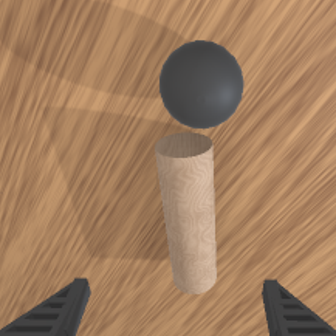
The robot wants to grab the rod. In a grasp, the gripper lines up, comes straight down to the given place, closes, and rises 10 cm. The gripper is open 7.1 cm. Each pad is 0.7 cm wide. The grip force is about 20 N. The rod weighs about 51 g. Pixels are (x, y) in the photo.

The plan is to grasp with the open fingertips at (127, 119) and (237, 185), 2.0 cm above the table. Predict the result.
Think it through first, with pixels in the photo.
Way in: clear.
The fingers overlap it by 1.2 cm from their tips.
They meet a corner or a slope.
That's too steep for friction to hold.
Answer: It slips out as the fingers close.
